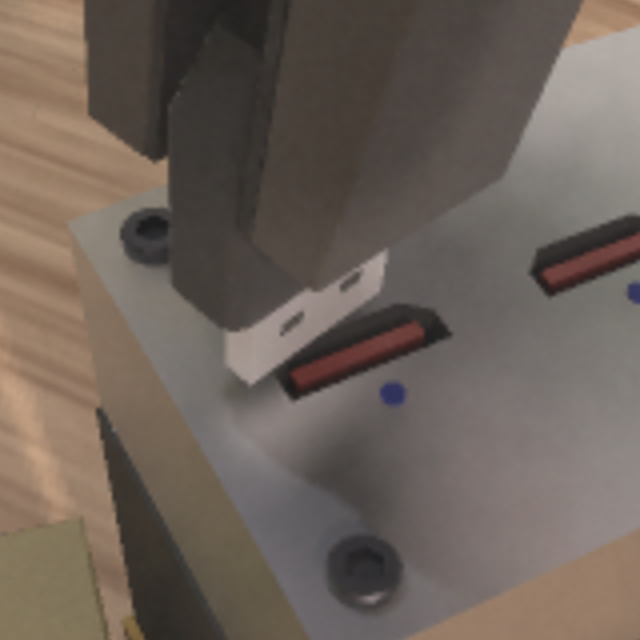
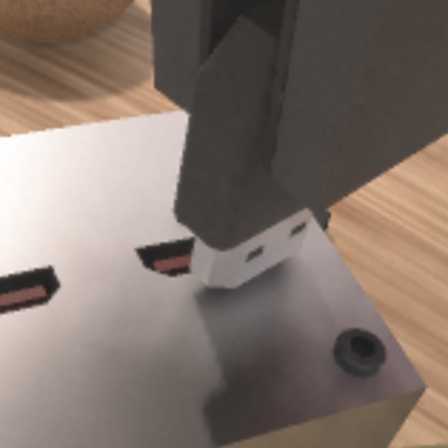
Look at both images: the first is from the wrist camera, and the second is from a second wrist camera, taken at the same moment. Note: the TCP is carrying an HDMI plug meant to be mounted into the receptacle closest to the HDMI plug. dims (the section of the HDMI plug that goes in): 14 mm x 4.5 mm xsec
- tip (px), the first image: [296, 321]
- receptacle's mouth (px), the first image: [359, 346]
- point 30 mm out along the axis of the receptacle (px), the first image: [381, 42]
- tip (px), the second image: [253, 256]
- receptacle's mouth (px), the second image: [204, 252]
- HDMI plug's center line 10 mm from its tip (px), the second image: [272, 186]
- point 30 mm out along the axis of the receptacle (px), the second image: [274, 10]
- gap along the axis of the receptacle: 1.7 mm
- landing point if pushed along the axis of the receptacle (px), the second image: [249, 266]
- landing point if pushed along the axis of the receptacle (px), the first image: [295, 334]
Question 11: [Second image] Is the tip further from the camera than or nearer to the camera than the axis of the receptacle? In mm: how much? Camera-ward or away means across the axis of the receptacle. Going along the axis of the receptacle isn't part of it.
0.0 mm
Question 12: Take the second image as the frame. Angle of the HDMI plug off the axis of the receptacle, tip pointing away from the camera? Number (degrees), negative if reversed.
2
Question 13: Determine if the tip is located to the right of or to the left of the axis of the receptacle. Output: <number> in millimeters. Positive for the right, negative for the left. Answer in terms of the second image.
4.9
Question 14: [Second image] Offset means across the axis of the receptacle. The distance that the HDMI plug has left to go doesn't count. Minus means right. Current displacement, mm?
-4.9 mm
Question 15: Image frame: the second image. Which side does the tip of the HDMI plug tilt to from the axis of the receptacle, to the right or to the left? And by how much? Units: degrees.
3° right
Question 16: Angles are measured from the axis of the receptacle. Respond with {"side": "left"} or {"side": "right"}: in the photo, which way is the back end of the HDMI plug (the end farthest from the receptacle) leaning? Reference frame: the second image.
{"side": "left"}
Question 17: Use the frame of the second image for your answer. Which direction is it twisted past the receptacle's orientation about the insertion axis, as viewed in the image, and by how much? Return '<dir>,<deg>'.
counterclockwise,17
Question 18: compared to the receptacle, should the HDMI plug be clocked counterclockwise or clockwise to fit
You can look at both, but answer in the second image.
clockwise
